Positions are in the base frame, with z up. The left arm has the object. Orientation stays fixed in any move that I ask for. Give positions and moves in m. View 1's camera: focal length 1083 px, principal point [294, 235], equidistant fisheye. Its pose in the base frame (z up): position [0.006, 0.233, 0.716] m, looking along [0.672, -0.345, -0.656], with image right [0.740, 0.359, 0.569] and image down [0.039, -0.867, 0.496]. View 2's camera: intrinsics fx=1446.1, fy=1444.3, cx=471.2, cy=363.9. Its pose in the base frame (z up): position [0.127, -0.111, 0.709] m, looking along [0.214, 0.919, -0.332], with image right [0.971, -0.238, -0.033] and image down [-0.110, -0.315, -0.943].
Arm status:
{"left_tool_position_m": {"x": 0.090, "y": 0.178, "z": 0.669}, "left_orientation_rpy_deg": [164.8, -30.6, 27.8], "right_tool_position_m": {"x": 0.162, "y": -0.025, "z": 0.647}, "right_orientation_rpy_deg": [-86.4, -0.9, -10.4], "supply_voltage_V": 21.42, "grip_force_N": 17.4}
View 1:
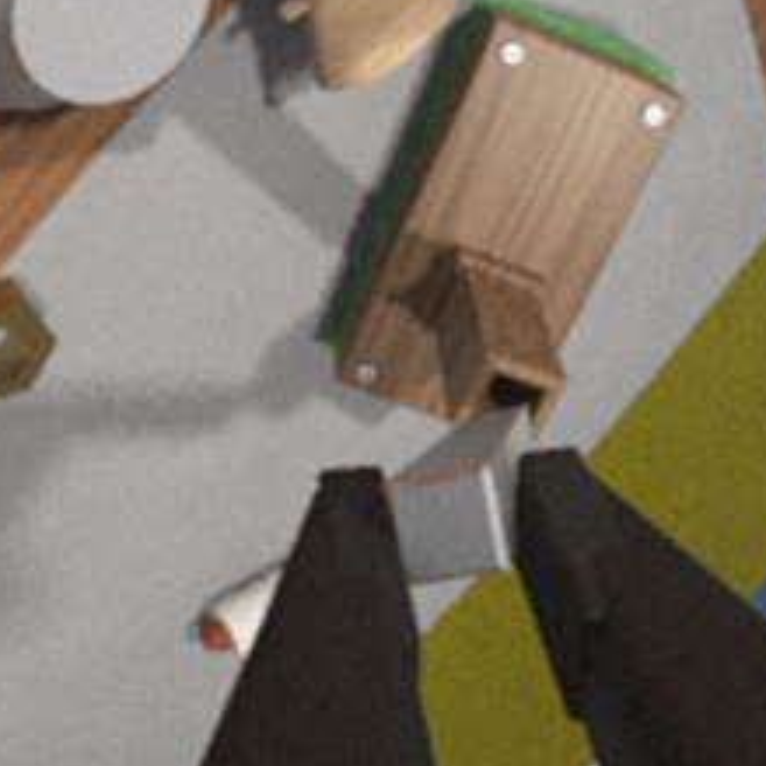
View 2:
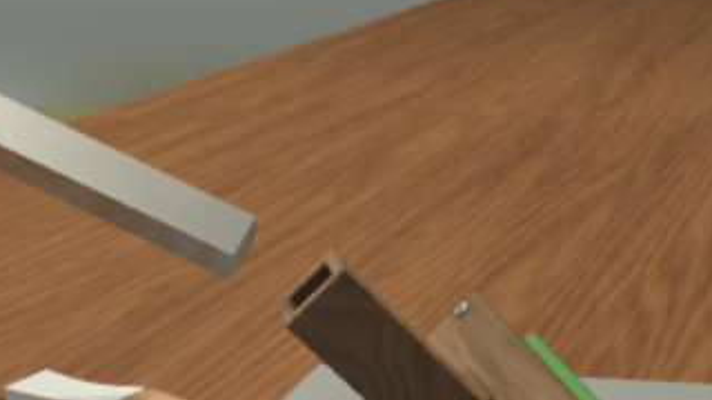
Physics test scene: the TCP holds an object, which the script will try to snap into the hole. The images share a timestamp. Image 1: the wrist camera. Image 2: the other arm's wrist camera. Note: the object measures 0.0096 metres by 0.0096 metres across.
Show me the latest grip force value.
17.4 N
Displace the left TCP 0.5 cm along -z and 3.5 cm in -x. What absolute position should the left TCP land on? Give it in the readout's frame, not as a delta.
{"x": 0.055, "y": 0.178, "z": 0.664}
